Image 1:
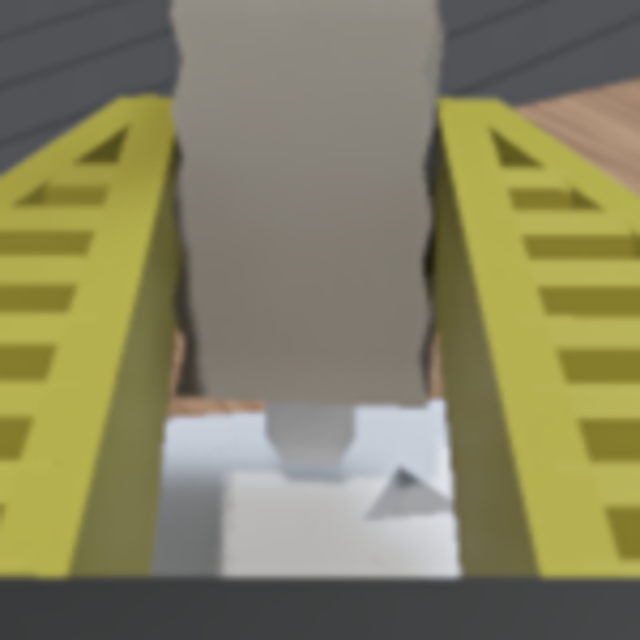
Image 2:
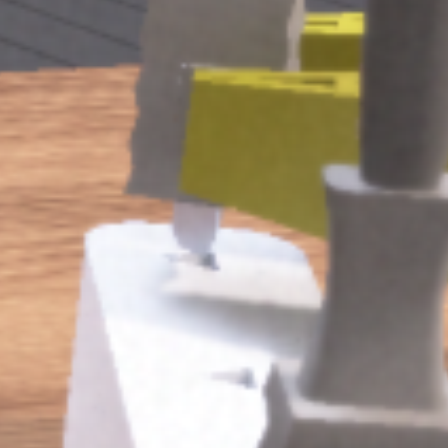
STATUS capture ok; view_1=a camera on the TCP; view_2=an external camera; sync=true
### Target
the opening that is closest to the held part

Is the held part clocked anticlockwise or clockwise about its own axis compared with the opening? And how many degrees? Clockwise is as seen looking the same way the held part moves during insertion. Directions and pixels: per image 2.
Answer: Clockwise, 14 degrees
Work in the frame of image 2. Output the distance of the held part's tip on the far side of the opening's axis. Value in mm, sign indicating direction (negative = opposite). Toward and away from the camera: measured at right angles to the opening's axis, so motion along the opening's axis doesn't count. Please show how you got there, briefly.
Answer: Image 2: leading end at (199, 252), opening at (198, 259)
Image 1: leading end at (312, 456), opening at (411, 498)
Let g be the gap along the axis, d the offset away from image 2's camera, and s the offset to the right in image 2
s ≈ 0.0 mm
In image 2 it looks 0.9 mm out along the axis: 0.95 g + 0.31 d = 0.9
In image 1 it looks -6.3 mm across the axis (right is positive): 1.0 d + 0.06 s = -6.3
Solving: g = 3.0 mm, d = -6.3 mm
Answer: -6.3
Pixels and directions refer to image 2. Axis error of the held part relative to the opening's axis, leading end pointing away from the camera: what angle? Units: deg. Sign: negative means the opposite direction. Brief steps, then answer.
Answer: Leading end at (199, 252)
20 mm back along its center line: (218, 76)
If it were straight, that would be at (220, 76)
The difference has a component of 0.0 px nearer to the camera
At about 2.55 px/mm, that's 0.0 / 2.55 = 0.0 mm
Its top leans asin(0.0 / 20) = 0° that way
Answer: 0
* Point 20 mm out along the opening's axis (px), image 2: (218, 87)
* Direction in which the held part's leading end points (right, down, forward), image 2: [-0.05, 0.94, 0.33]
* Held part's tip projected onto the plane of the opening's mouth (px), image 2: (196, 277)
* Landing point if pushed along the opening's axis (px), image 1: (311, 499)
